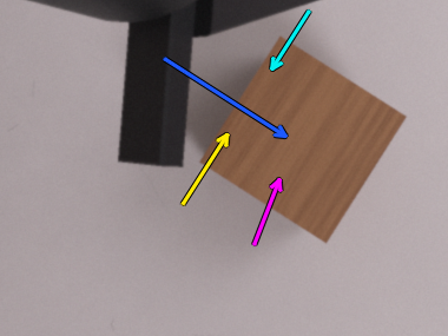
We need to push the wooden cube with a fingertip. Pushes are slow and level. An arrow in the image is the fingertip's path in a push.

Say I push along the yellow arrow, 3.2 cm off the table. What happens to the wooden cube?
It slides, and turns clockwise by about 20° (seen from above).
